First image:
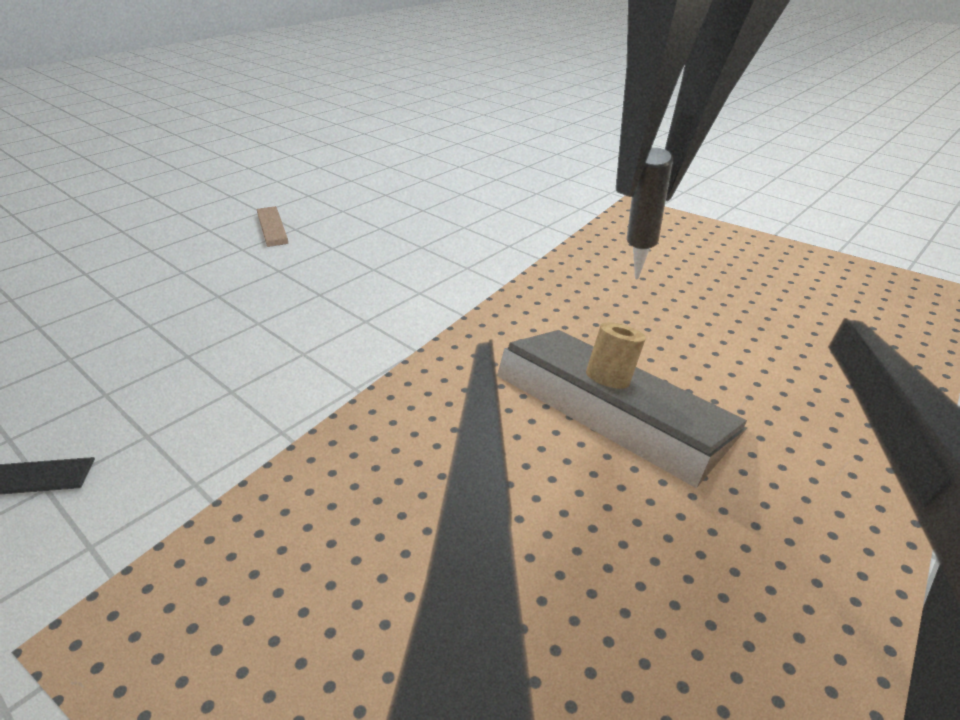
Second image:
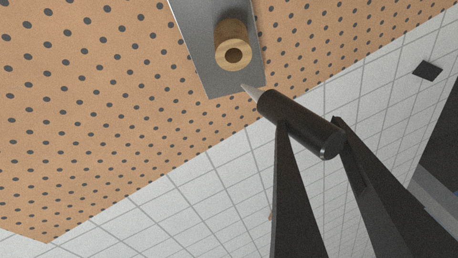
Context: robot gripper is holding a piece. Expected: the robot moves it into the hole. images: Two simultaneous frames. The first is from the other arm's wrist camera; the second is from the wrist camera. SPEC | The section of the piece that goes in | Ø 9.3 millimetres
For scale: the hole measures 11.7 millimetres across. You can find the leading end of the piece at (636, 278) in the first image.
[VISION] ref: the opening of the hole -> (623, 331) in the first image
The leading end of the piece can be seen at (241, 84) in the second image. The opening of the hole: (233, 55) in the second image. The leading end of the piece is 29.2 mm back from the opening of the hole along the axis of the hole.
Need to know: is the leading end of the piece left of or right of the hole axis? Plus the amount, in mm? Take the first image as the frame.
left, 2 mm
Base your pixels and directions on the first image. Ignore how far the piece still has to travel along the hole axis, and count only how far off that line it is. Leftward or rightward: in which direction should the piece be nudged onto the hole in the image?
Rightward
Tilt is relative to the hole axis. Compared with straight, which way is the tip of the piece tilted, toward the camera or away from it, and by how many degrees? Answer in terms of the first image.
Away from the camera, 29°
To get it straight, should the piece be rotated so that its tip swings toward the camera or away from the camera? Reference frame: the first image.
Toward the camera
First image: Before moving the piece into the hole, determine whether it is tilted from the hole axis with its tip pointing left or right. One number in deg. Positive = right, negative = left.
7
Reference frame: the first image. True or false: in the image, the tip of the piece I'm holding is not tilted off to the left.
True
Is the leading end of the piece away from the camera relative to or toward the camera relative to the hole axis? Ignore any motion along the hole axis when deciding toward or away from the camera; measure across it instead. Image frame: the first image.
toward
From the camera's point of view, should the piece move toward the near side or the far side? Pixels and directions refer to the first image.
Toward the far side.
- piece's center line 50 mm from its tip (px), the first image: (649, 193)
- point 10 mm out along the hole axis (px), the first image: (628, 313)
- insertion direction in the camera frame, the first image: [-0.22, 0.89, 0.39]
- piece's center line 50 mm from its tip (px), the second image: (303, 125)
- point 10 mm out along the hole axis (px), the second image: (235, 64)
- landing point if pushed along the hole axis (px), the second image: (237, 56)
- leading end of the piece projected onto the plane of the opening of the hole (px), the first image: (619, 331)
